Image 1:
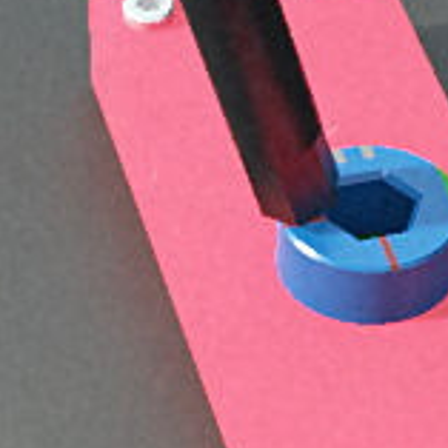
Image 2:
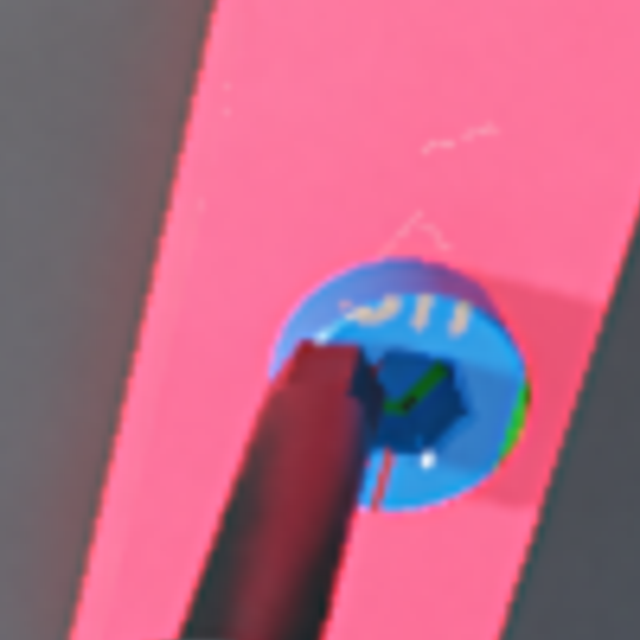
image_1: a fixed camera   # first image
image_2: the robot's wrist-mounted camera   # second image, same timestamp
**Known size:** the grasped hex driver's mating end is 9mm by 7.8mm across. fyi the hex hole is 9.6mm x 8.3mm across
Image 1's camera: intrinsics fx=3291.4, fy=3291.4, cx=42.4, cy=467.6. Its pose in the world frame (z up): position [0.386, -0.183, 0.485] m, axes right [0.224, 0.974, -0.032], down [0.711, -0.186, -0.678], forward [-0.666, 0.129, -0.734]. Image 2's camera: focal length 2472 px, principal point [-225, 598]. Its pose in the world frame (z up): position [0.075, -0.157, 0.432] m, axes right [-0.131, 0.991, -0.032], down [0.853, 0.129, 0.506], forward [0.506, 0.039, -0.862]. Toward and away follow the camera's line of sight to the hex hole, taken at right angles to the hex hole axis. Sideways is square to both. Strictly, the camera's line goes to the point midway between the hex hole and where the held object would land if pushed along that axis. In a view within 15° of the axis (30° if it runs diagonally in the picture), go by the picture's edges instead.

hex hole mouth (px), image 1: [370, 204]
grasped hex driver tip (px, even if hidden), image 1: [301, 197]
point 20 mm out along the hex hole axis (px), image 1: [379, 52]
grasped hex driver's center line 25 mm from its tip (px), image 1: [239, 25]
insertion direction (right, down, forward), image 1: [0.03, 0.68, 0.73]
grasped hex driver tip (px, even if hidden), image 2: [327, 386]
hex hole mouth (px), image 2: [407, 409]
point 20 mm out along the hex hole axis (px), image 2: [460, 534]
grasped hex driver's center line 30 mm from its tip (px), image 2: [274, 560]
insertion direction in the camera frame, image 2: [0.03, -0.51, 0.86]
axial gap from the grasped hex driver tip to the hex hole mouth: 0.0012 m
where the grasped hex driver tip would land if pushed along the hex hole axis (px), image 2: [325, 379]
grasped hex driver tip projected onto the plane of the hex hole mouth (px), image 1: [301, 206]
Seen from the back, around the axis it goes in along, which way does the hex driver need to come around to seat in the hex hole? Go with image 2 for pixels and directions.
Clockwise
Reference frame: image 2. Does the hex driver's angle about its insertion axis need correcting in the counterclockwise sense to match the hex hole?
No.
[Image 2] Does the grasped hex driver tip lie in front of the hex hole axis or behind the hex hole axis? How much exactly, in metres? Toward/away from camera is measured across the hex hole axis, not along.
in front, 0.0050 m
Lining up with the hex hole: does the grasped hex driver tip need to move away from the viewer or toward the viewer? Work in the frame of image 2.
away
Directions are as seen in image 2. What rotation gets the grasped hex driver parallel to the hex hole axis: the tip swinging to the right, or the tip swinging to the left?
left
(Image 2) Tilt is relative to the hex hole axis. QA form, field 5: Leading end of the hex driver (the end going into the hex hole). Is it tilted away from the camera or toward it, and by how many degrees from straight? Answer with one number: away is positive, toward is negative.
8.6°
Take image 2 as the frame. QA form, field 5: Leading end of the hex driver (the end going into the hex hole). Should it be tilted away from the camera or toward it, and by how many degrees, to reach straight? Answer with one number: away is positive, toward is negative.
-8.6°
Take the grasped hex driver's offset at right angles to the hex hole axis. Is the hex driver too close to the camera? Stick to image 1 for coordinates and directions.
Yes.
